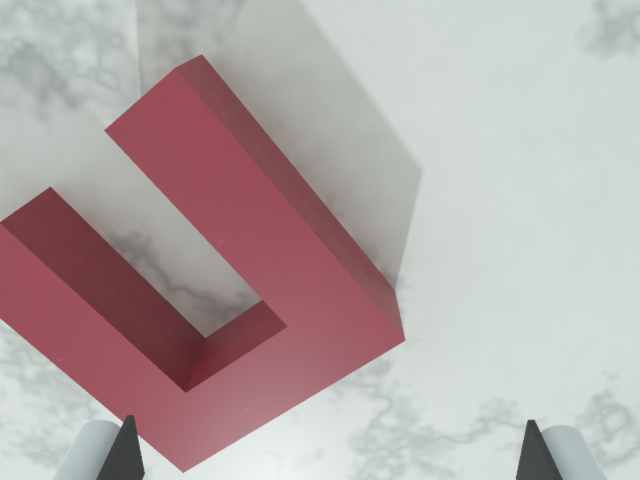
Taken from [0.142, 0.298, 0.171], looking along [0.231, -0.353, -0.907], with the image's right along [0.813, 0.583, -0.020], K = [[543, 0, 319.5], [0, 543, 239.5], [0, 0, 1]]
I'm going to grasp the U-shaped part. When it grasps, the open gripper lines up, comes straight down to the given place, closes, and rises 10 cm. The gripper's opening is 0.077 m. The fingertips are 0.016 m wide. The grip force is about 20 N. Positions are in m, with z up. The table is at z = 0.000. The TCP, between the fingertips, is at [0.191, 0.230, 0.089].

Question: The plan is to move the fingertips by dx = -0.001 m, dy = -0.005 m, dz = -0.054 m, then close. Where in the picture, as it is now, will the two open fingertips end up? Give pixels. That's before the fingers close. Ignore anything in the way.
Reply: [185, 314] and [446, 316]

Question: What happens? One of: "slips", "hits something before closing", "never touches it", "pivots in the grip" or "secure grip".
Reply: never touches it
